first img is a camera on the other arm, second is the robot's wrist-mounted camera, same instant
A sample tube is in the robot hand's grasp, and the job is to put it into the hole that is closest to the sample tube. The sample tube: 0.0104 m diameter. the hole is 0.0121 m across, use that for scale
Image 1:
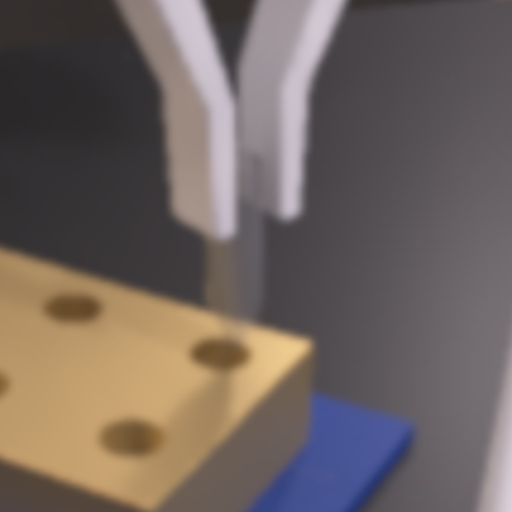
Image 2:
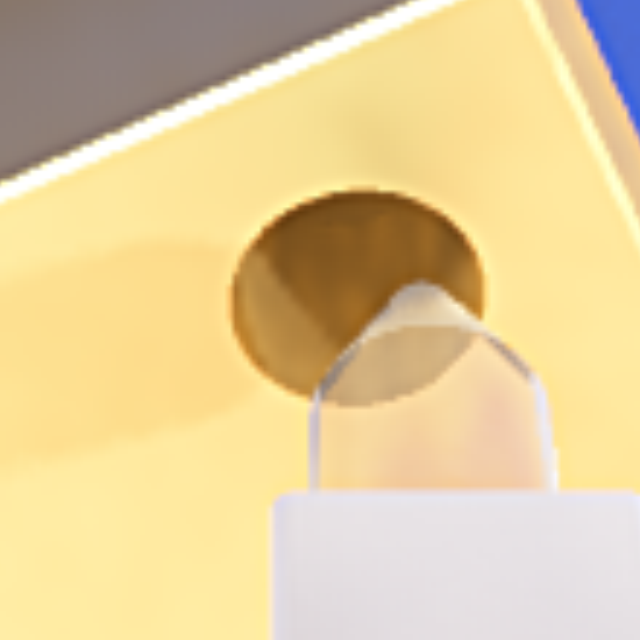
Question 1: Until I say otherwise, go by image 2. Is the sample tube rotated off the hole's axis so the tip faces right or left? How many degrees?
3 deg right

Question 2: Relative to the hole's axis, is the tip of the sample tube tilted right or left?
Right

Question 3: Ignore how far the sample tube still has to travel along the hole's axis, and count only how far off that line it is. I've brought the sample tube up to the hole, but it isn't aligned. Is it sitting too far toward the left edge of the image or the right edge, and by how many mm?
The right edge, 2.8 mm

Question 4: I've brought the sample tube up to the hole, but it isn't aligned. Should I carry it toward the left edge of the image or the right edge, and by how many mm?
The left edge, 2.8 mm

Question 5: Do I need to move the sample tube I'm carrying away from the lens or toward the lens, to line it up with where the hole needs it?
I need to move it away from the lens.

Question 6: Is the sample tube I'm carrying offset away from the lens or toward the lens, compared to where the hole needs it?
It's offset toward the lens.

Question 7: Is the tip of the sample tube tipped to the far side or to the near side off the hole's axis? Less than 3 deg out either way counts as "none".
none
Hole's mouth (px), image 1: x=220, y=353
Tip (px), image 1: x=236, y=343
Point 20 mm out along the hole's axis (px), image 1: x=222, y=260
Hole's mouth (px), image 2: x=357, y=300
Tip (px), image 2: x=421, y=307
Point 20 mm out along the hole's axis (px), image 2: x=392, y=564
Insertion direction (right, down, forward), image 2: [-0.05, -0.59, 0.81]
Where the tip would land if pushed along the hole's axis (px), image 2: x=415, y=270
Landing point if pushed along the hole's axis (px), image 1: x=235, y=357
